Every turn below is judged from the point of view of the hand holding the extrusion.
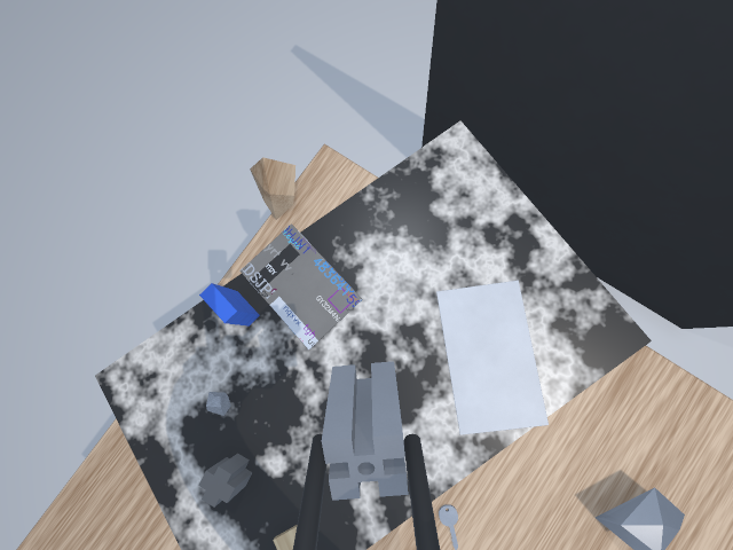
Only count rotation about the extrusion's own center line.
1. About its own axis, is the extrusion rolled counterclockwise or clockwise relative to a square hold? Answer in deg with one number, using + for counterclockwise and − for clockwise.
6
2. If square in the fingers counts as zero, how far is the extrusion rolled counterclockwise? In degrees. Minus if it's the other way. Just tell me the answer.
6
